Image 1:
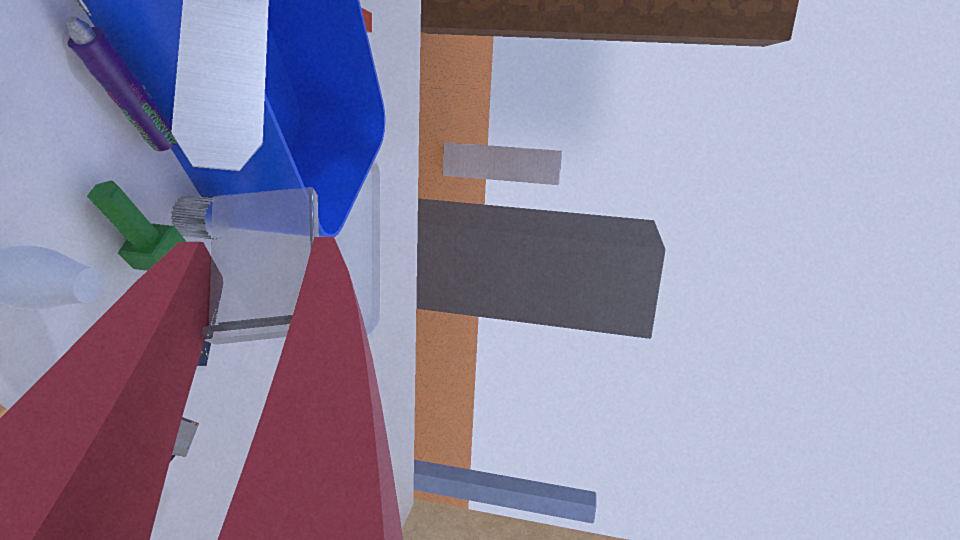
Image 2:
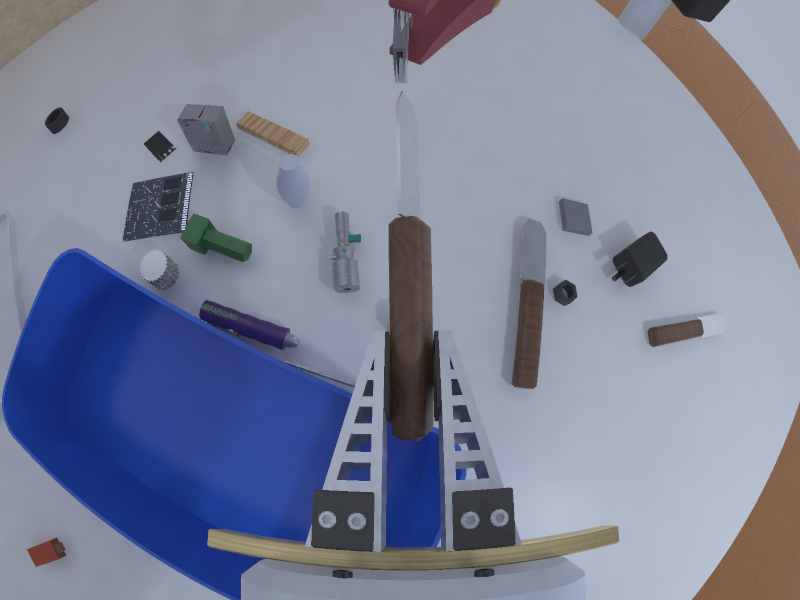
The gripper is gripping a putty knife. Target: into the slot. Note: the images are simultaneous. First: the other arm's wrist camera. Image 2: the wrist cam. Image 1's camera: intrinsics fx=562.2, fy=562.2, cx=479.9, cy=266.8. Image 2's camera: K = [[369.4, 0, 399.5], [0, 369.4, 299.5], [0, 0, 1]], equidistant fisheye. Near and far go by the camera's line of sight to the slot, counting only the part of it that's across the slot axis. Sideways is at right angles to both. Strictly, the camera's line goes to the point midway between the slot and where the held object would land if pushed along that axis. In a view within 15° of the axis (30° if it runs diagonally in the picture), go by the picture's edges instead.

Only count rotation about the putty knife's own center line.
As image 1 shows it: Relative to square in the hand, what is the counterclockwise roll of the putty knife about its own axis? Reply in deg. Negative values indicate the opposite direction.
-20

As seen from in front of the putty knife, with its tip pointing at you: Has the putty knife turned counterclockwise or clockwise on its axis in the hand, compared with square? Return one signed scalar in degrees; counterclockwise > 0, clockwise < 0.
-20

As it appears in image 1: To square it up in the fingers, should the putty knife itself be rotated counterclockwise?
Yes

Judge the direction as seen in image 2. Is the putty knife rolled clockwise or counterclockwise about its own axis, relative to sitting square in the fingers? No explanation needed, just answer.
Counterclockwise
